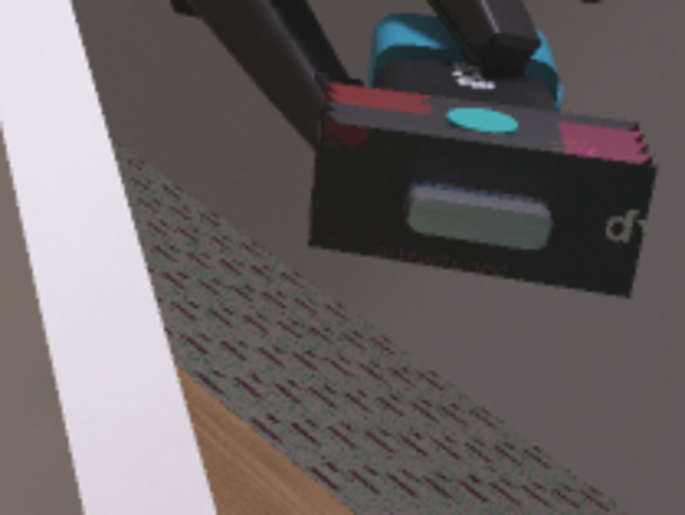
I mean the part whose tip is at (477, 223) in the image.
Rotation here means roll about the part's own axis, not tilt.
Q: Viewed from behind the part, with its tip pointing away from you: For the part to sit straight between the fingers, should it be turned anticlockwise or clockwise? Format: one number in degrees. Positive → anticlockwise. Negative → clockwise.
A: 23
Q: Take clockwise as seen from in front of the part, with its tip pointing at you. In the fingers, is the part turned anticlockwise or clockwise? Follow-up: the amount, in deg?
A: anticlockwise, 23 degrees
